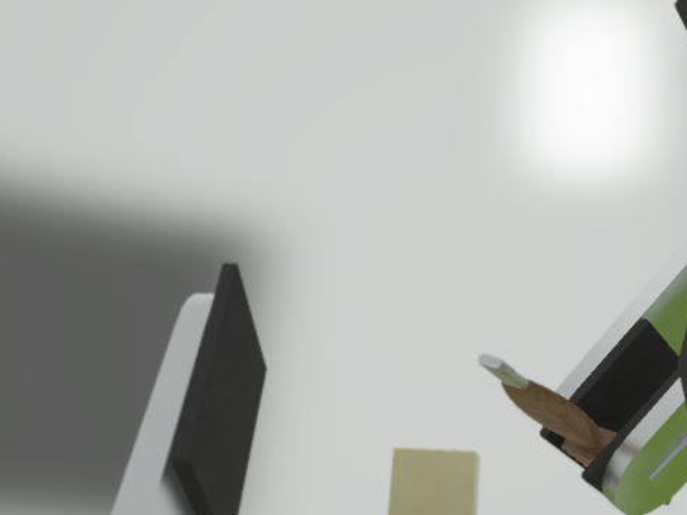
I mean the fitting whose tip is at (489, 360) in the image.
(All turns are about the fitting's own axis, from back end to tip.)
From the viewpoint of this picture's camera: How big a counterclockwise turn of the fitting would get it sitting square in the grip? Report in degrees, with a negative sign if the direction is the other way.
-22

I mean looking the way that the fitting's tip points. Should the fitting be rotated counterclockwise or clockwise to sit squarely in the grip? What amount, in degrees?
22° counterclockwise
